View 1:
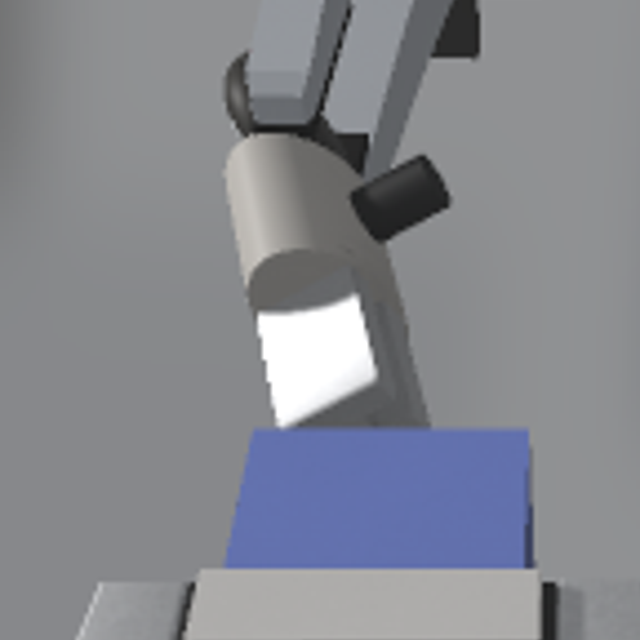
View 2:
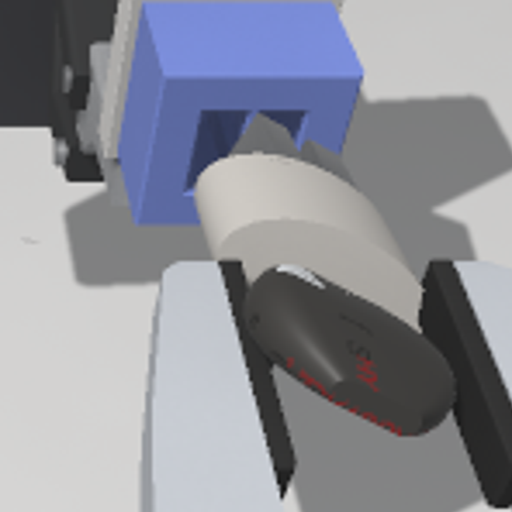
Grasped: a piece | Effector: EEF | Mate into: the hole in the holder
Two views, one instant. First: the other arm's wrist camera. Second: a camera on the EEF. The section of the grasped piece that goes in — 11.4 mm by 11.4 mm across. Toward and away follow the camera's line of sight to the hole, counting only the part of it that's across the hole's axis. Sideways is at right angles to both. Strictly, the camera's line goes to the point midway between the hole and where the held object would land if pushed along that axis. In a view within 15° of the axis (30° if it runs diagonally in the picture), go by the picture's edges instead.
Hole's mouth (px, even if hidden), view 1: (402, 512)
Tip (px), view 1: (357, 430)
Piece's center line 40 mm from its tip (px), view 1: (295, 163)
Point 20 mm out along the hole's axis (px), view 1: (419, 362)
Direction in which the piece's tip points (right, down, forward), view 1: [0.28, 0.72, -0.63]
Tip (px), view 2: (270, 170)
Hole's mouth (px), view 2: (245, 153)
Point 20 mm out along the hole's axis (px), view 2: (279, 255)
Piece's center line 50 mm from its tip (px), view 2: (359, 372)
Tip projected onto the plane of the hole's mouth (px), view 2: (253, 119)
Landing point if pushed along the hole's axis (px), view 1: (345, 511)

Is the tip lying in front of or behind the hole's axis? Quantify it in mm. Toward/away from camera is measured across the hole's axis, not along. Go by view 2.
In front, 5.0 mm

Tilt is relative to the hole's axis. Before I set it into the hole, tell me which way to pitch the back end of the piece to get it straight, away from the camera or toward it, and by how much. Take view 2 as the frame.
Away from the camera by 17.0°

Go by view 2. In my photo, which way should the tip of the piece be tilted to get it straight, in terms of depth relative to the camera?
Toward the camera

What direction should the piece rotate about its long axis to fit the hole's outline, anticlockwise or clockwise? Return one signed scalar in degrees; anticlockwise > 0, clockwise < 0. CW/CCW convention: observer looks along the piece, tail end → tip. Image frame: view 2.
25.2

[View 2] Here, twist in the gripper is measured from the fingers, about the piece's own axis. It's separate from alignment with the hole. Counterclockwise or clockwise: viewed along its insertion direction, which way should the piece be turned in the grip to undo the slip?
It should be turned counterclockwise in the grip.

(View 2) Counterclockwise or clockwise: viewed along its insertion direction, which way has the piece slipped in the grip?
It has slipped clockwise in the grip.
